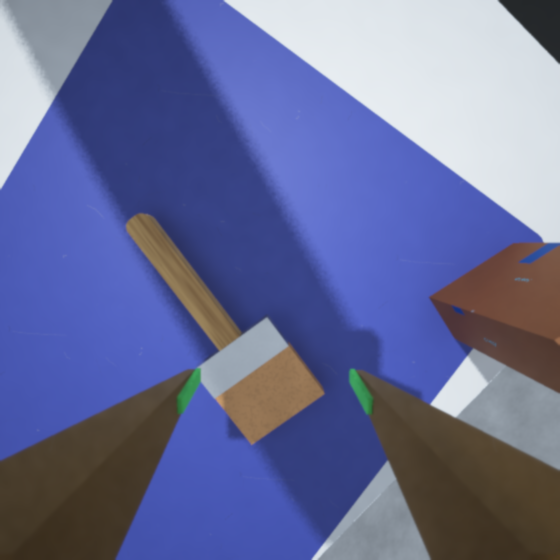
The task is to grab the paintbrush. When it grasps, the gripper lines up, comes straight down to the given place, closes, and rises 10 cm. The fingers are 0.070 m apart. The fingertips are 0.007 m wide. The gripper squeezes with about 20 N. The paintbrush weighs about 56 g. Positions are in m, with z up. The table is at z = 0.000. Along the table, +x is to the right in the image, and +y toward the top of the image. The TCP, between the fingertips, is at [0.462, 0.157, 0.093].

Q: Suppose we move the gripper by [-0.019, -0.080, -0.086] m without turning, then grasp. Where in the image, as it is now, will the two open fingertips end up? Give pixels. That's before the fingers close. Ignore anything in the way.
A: [204, 432] and [297, 432]

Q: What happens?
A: It slips out as the fingers close.

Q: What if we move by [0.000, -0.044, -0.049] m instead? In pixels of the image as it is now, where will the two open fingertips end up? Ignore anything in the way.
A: [220, 412] and [331, 412]

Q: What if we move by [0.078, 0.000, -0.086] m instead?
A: [334, 328] and [429, 329]

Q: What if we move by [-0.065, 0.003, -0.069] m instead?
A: [127, 331] and [231, 332]

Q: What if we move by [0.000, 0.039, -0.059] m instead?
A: [220, 278] and [330, 279]

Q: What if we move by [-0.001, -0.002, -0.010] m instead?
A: [203, 370] and [342, 371]

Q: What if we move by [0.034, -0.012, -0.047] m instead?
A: [274, 363] and [386, 364]

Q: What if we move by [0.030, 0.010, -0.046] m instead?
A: [268, 328] and [383, 329]
